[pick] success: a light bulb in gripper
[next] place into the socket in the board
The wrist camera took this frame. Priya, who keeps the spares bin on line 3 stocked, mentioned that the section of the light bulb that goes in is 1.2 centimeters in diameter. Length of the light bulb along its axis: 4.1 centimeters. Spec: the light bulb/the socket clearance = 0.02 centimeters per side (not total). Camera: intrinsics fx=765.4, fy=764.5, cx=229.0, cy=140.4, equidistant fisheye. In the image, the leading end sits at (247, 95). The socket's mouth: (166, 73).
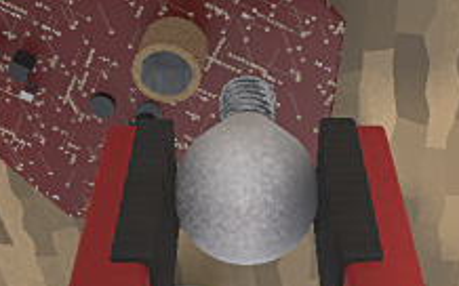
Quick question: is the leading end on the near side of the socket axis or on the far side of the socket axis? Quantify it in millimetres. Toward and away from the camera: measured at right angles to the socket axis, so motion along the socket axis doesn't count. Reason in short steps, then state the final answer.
Leading end at (247, 95), socket at (166, 73)
Gap along the axis ≈ 11.1 mm
Pushed straight in, it lands at (251, 68)
Its miss has a component of 25.2 px to the near side
Scale that way ≈ 3.67 px/mm
Offset = 25.2 / 3.67 = 6.9 mm
Answer: 6.9 mm to the near side
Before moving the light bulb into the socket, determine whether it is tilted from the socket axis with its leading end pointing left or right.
left
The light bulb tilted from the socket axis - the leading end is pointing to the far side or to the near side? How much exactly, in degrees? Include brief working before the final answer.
If it were straight, the light bulb would be seen about 34° from end-on
It's seen about 41° from end-on
Its tail end leans 41 - 34 = 7° to the far side, so its leading end points to the near side
Answer: 7° to the near side
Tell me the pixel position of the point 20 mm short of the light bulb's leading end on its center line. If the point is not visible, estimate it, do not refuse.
(246, 162)
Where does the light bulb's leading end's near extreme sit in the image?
(253, 75)
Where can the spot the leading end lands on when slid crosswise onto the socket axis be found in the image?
(157, 100)
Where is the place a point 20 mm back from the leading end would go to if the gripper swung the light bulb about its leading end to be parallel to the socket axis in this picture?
(239, 152)
